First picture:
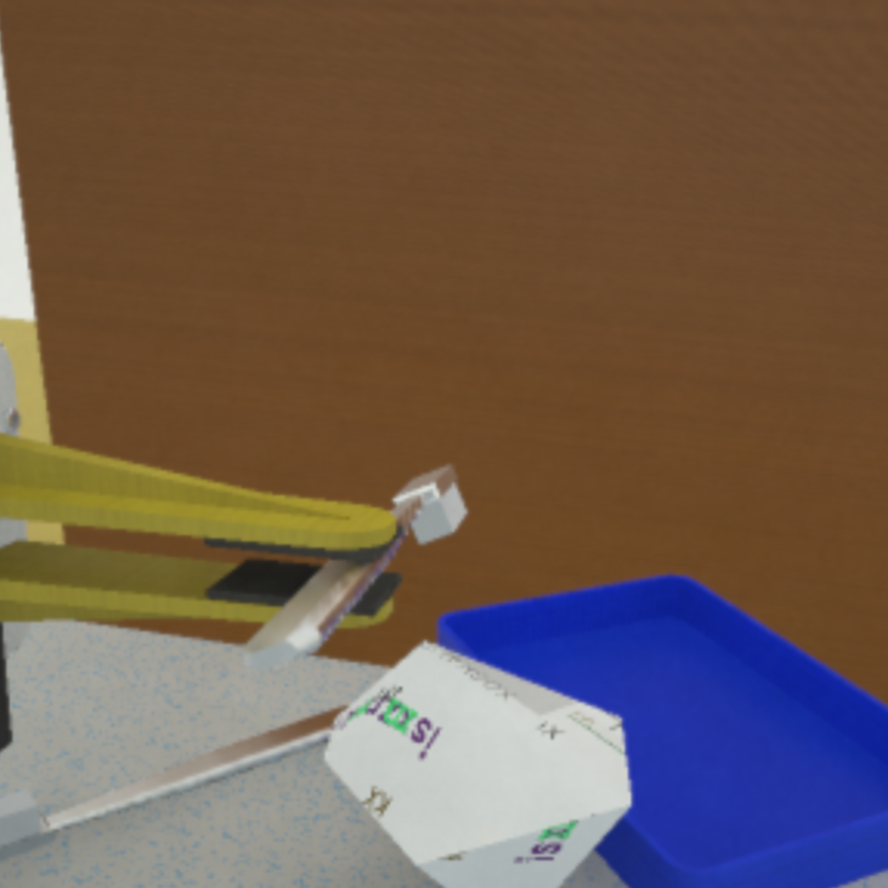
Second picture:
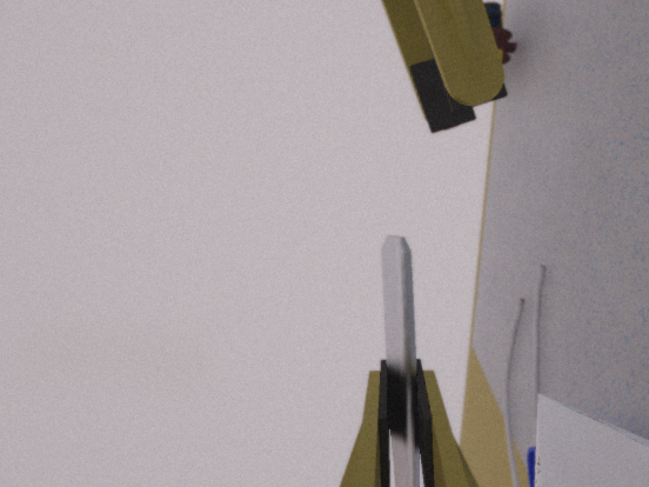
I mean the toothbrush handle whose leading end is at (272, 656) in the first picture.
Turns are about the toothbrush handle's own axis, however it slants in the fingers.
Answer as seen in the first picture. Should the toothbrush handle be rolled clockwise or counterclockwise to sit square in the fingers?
Clockwise
